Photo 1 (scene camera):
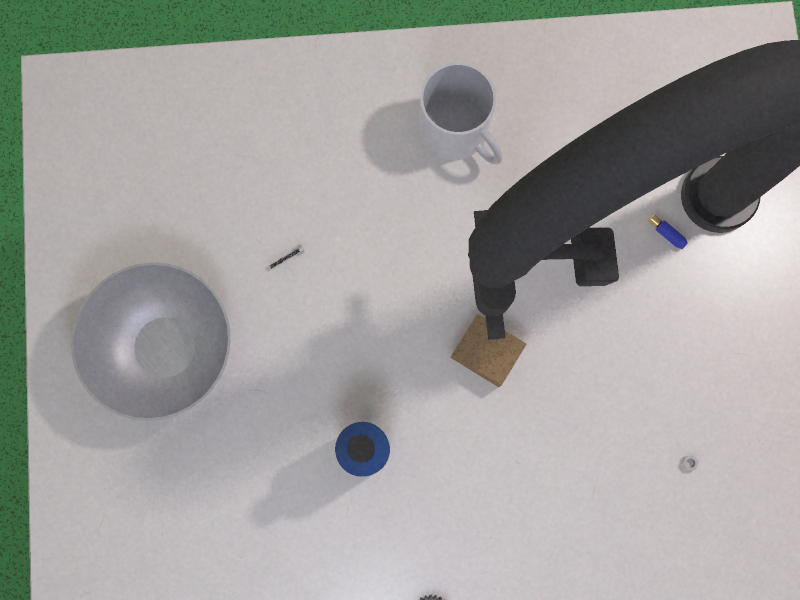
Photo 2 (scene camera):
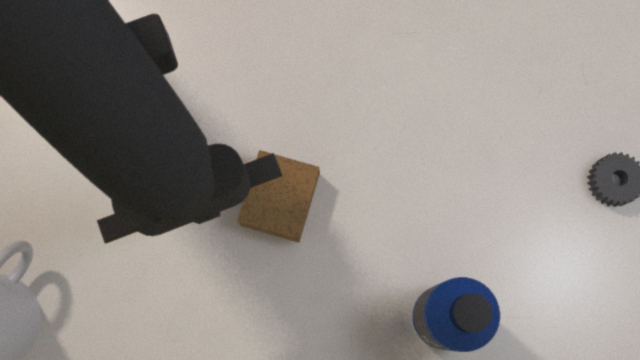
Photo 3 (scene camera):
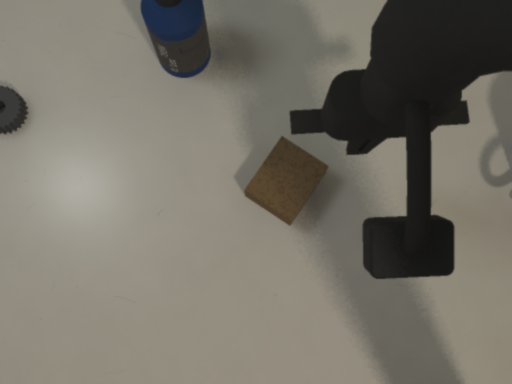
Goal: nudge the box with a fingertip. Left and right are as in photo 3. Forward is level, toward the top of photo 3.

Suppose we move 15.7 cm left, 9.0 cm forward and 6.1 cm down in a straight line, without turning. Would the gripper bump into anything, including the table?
No.
